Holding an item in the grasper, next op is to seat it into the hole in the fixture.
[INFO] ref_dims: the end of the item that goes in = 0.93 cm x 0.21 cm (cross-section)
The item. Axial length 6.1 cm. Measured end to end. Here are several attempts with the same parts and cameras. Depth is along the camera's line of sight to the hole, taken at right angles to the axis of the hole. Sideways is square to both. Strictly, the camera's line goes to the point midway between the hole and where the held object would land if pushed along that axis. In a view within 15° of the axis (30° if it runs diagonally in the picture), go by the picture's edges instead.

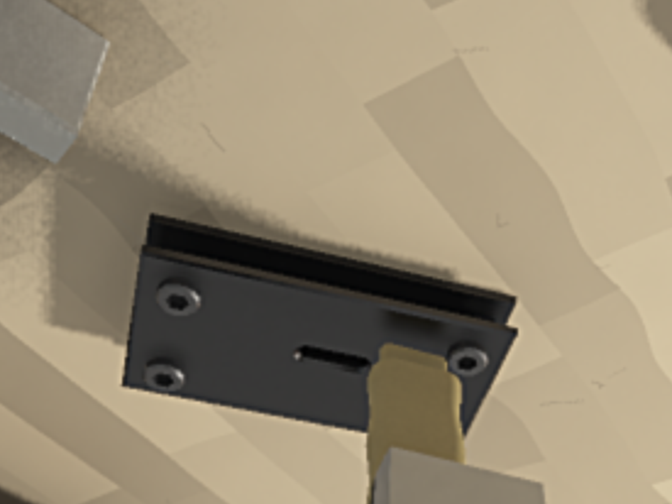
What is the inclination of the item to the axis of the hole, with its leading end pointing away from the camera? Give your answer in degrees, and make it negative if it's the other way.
9
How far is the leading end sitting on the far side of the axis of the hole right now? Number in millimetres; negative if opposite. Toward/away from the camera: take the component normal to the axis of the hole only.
-4
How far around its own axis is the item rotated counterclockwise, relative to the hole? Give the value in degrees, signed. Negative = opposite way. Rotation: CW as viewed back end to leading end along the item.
-2
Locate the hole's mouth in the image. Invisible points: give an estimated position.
(333, 359)
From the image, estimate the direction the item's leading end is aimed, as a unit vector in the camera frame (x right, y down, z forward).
[-0.05, -0.64, 0.76]
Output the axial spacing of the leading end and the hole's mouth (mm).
2

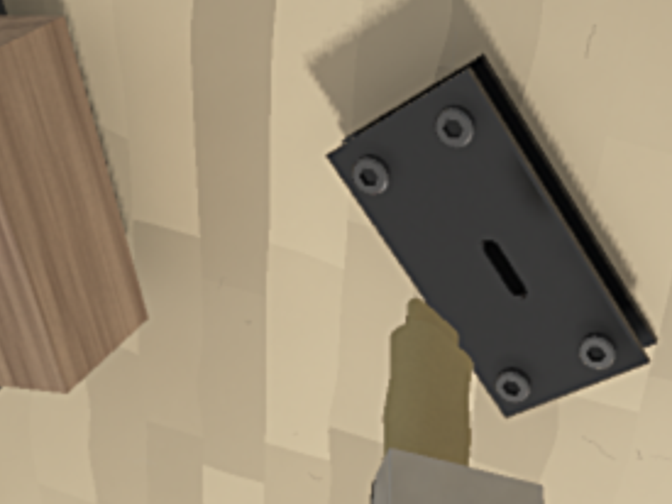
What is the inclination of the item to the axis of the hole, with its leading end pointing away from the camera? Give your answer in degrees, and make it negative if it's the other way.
-4
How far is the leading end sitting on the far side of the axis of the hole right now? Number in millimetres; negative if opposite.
-2
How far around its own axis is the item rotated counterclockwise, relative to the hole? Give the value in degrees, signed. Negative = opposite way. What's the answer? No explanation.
1
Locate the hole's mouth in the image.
(502, 270)
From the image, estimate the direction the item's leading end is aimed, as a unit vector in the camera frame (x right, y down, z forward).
[0.01, -0.75, 0.66]
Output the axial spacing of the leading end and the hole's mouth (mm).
22

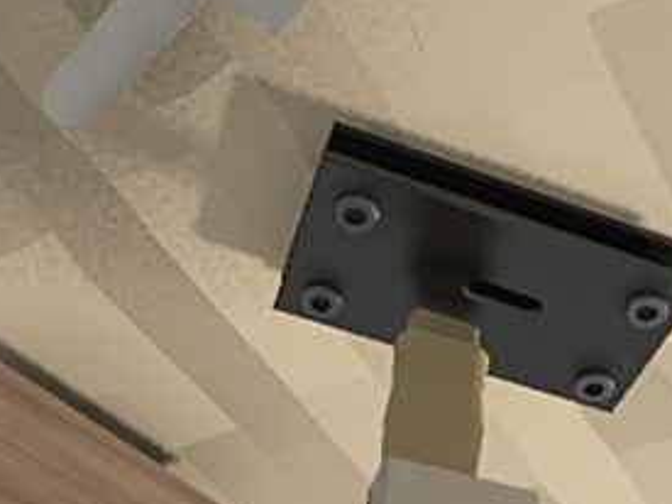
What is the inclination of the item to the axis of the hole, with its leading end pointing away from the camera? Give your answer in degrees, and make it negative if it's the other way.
0
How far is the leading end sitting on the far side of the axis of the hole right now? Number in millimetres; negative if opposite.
3
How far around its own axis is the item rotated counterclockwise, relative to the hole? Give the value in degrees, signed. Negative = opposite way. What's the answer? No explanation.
0
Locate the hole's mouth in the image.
(502, 298)
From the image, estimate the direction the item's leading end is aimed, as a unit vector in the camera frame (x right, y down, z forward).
[0.06, -0.74, 0.67]
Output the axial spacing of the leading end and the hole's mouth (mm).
2

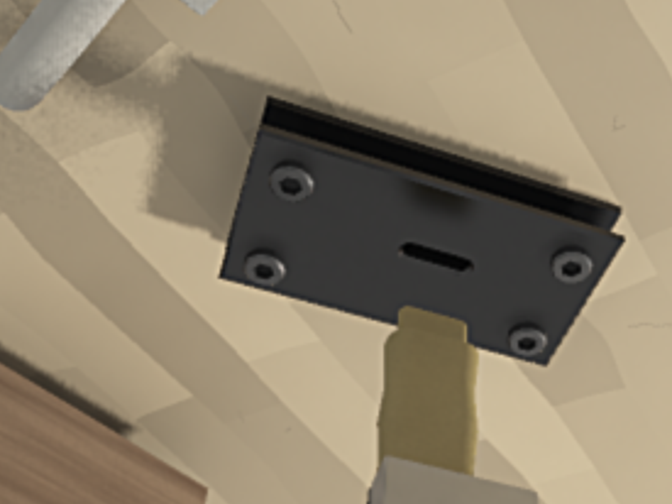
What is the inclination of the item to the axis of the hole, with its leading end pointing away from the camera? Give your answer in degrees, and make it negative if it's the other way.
0
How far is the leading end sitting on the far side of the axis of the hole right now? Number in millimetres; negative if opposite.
0
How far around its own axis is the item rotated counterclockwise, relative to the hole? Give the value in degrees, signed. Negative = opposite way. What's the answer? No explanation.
0
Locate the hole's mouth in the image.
(436, 259)
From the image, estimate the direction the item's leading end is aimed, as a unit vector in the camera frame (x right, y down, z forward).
[0.01, -0.75, 0.66]
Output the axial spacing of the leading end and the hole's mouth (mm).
11

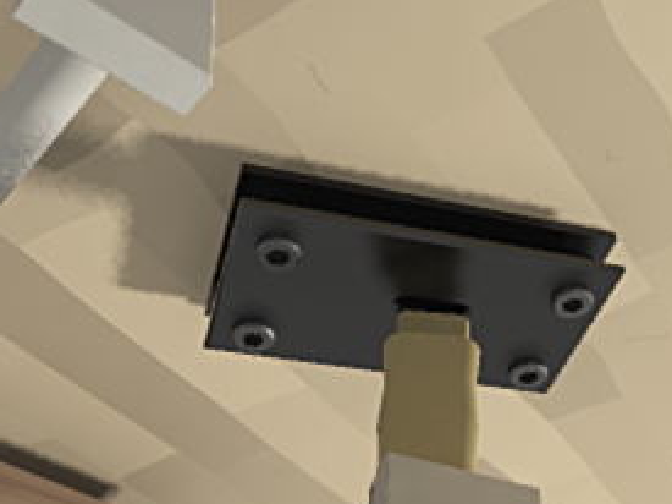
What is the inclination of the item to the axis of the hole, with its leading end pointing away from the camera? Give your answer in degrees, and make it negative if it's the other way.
5
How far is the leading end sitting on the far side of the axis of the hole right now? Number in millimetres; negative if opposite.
0
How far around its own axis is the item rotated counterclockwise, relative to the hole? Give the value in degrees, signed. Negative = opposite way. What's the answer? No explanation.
14
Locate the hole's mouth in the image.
(431, 308)
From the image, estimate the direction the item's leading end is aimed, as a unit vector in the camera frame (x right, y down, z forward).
[0.01, -0.75, 0.66]
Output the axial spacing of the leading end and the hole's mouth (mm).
2

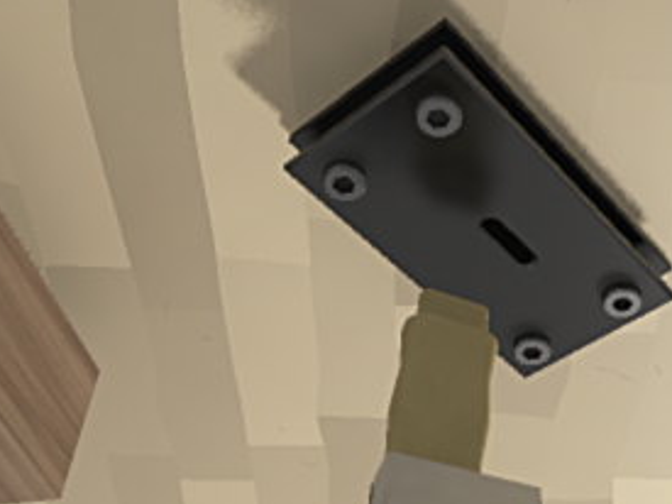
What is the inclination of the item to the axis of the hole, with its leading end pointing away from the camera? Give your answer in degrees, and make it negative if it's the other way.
-4
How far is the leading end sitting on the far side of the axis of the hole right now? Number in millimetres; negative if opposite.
1
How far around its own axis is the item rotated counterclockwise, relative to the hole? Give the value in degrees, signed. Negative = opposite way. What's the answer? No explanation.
30
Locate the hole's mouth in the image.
(508, 244)
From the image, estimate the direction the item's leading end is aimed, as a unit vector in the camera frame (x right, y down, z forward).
[0.09, -0.79, 0.60]
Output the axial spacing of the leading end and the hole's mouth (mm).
10

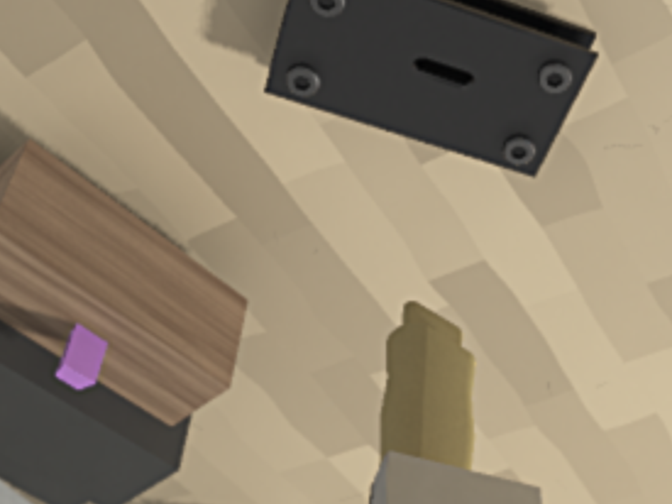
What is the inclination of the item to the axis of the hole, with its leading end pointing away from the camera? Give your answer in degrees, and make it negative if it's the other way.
0
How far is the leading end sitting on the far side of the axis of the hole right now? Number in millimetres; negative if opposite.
-2
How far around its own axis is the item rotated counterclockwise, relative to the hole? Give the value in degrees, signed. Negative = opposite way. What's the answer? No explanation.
-20
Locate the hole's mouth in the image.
(443, 73)
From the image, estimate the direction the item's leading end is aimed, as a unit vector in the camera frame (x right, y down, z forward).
[0.01, -0.75, 0.66]
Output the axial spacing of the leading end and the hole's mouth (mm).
60

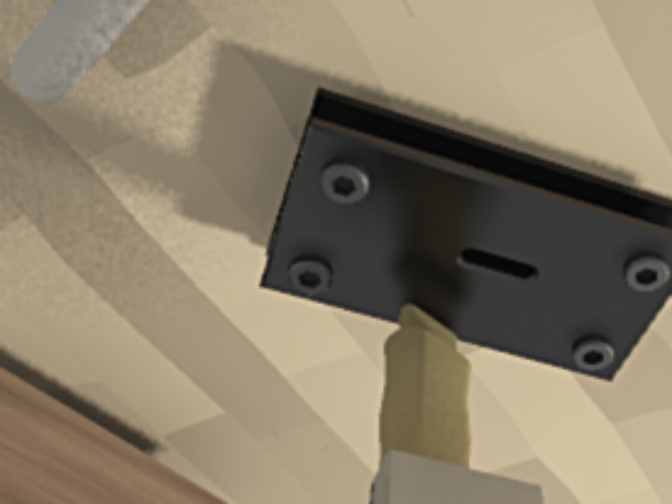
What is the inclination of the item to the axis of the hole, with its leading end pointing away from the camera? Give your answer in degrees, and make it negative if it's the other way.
1
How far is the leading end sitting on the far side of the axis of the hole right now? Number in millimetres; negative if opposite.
9
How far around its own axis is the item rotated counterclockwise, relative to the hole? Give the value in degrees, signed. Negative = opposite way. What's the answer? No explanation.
-24
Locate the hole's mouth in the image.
(498, 266)
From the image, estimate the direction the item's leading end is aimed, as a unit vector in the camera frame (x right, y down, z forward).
[0.00, -0.74, 0.67]
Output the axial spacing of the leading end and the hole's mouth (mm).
1
